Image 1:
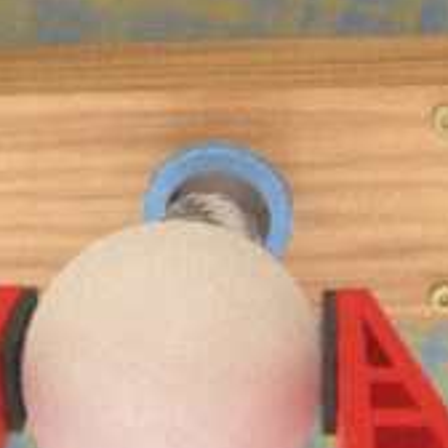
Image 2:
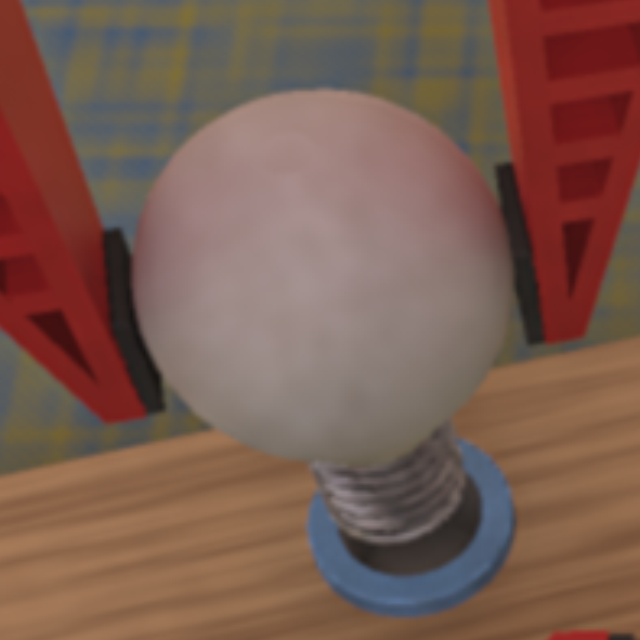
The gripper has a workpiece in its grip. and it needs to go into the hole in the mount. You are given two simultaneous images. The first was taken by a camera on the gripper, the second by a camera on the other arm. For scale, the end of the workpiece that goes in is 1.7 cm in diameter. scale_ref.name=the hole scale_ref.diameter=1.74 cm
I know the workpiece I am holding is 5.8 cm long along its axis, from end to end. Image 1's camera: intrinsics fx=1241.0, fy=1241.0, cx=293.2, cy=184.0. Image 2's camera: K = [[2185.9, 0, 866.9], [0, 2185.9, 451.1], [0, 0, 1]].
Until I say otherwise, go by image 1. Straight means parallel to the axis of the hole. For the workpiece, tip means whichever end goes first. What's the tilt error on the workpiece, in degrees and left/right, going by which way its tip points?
2° right
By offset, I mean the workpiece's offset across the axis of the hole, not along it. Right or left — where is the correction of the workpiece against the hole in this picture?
Right
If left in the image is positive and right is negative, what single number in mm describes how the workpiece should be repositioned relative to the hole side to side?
-0.8 mm
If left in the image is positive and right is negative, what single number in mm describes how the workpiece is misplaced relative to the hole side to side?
+0.8 mm
